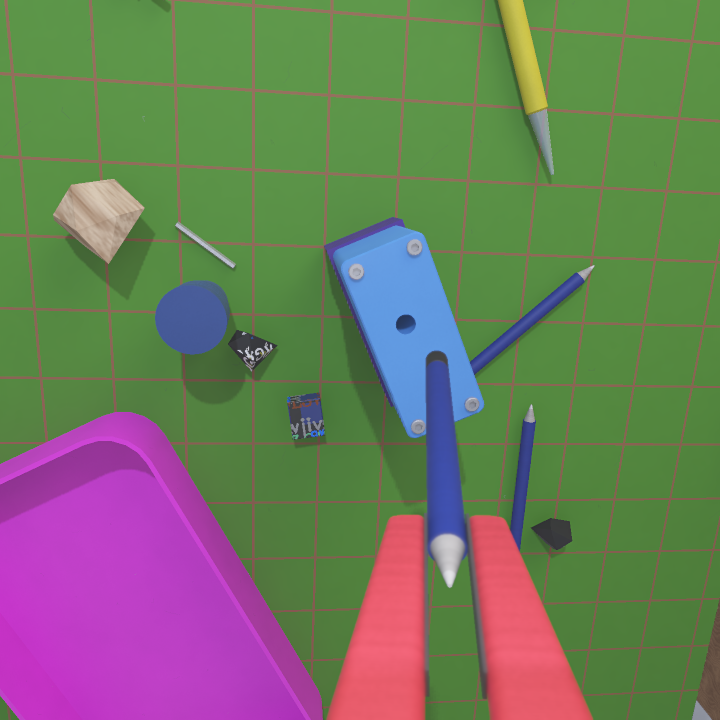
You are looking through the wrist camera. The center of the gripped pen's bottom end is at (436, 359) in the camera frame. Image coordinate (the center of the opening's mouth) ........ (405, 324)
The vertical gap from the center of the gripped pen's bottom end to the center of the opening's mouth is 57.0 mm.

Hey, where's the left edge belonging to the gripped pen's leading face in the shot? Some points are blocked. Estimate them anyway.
(428, 359)
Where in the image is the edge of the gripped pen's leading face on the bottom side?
(436, 367)
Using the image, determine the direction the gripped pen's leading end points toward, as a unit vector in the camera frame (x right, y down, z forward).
[0.09, -0.36, 0.93]
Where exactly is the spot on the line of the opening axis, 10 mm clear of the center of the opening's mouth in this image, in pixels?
(410, 329)
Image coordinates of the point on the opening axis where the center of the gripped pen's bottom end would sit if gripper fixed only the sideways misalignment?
(436, 359)
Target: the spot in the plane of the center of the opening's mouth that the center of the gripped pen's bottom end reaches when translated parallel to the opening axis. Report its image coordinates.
(405, 324)
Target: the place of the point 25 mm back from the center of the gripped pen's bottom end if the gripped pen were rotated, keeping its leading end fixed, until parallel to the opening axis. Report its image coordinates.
(455, 382)
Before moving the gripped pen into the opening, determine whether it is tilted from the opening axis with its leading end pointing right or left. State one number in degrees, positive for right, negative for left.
+11
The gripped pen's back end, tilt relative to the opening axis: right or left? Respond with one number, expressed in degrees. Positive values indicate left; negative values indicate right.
+11
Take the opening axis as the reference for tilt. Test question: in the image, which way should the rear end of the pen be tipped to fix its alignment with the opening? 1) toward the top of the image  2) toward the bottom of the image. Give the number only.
1
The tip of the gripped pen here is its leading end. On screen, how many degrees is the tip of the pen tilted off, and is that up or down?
6°, up
